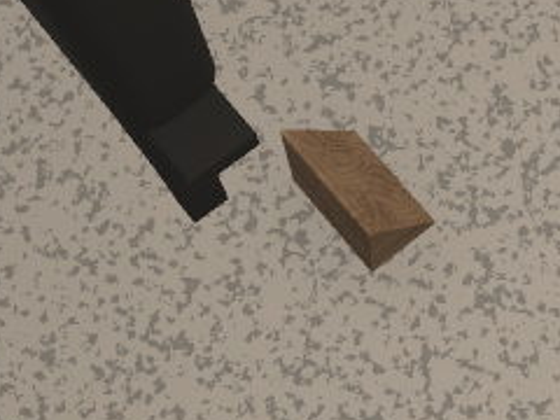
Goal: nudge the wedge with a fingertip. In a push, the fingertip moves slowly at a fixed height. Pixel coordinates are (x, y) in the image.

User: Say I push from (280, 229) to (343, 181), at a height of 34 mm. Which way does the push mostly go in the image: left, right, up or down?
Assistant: right

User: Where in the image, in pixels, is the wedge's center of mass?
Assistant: (353, 194)

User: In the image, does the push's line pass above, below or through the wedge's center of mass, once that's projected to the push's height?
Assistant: Through it

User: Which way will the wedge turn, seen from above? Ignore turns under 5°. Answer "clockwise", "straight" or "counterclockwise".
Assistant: straight
